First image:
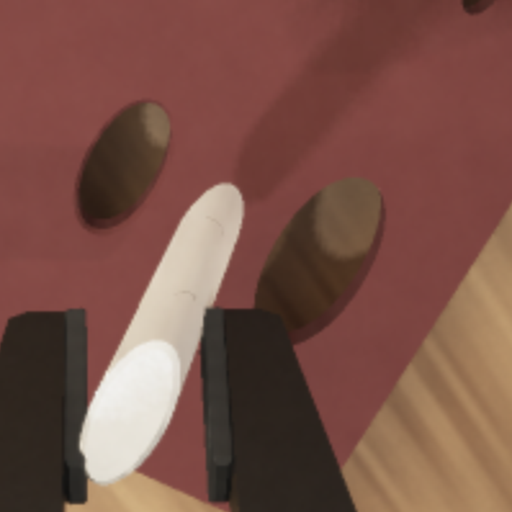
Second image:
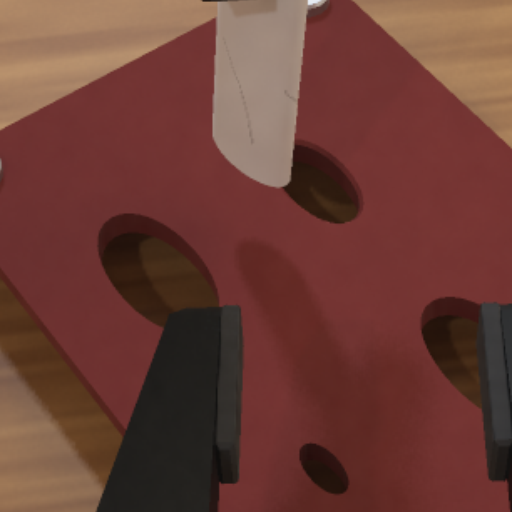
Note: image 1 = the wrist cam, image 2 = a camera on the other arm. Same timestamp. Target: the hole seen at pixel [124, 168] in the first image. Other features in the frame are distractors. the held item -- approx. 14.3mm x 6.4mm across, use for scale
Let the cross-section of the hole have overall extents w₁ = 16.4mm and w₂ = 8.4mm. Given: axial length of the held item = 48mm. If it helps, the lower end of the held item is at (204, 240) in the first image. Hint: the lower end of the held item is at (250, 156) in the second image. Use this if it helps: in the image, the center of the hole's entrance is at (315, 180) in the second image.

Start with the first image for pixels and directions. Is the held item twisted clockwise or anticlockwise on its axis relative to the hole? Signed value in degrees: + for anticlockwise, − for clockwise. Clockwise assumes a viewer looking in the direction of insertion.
+2
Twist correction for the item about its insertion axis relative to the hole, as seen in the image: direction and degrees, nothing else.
clockwise 2°
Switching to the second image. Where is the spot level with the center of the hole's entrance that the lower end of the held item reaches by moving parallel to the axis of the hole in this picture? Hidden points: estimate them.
(256, 214)
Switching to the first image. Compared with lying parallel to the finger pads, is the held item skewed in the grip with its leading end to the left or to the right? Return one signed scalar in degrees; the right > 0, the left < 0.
+11
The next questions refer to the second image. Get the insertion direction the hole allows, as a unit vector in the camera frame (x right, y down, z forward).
[0.02, 0.54, 0.84]
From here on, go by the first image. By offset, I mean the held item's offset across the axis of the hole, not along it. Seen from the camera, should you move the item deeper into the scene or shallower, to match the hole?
Shallower
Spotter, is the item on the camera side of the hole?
No
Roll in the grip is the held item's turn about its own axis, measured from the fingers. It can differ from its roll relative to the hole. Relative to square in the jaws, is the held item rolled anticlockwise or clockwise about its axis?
clockwise
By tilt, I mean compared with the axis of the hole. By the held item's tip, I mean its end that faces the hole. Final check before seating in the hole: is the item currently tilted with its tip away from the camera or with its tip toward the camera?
It is tilted with its tip 3° away from the camera.
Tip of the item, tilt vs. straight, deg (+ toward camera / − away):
-3°
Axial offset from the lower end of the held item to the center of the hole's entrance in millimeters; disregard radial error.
12 mm
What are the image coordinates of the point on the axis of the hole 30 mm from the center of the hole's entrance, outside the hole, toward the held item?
(122, 260)
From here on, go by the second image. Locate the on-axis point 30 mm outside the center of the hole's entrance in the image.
(308, 17)
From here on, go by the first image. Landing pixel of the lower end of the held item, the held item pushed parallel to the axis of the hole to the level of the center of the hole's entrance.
(199, 205)
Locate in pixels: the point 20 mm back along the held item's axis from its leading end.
(178, 301)
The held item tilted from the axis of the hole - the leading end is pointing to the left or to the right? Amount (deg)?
right, 10°
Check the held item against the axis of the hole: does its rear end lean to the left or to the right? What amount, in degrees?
left, 10°
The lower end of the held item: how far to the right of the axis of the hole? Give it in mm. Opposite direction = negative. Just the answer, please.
+8
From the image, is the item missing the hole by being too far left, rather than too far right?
No
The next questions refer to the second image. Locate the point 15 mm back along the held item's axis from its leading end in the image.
(257, 62)
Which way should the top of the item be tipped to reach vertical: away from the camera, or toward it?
toward
